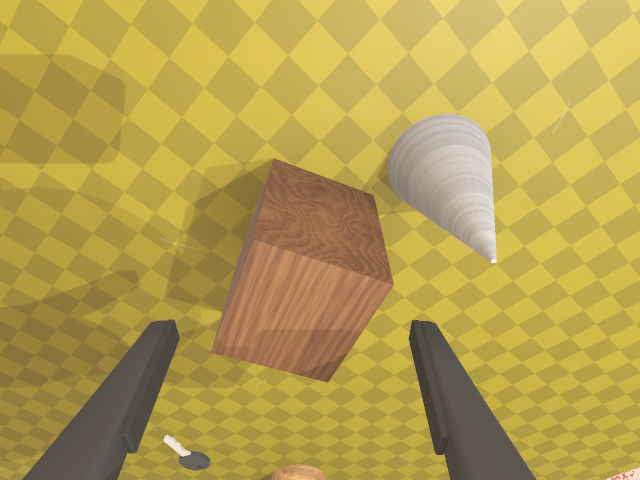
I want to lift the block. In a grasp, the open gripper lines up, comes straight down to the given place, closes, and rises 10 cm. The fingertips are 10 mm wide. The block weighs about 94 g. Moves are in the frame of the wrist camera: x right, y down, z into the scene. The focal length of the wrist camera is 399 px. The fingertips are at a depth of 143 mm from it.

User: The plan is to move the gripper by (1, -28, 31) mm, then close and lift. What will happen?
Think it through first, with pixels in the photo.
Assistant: Open fingertips: (204, 249) and (395, 249)
Their height above the table: 18 mm
Way in: clear.
The fingers overlap it by 42 mm from their tips.
Width at the pads: 53 mm
Once gripped, the pads press on it about 20° from head-on.
Weight: about 94 g
Center of mass: (300, 266), 0 mm horizontally from the middle of where it's gripped
The pads can hold that.
Answer: It's held firmly, and lifts cleanly.
